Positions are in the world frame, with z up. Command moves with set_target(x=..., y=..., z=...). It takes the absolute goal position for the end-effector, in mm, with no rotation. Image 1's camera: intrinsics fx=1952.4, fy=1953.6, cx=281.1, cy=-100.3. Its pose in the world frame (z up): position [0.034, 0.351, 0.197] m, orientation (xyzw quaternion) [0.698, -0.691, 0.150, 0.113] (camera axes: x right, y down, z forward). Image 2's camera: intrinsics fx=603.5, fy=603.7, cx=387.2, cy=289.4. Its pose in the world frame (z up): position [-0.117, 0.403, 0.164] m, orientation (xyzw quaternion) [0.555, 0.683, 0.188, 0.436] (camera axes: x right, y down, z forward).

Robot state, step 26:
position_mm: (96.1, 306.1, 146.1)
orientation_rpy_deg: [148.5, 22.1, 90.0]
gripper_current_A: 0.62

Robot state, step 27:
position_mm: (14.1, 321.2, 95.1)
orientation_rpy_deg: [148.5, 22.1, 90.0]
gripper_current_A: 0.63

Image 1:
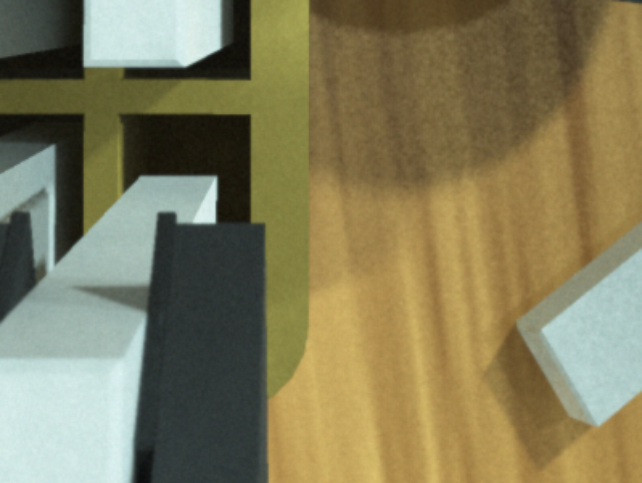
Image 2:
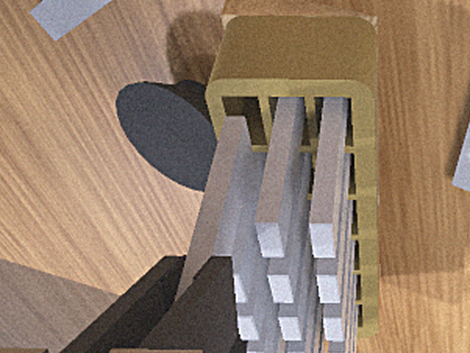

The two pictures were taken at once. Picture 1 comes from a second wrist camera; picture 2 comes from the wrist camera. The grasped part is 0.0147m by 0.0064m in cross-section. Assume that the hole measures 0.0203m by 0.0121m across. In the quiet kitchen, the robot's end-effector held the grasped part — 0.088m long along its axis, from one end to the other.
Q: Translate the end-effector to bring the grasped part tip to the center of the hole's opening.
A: set_target(x=16.1, y=317.9, z=86.8)
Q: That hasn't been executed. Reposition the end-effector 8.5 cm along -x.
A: set_target(x=-70.9, y=321.2, z=95.1)
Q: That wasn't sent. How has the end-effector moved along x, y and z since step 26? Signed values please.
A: (-82.0, 15.1, -51.0)
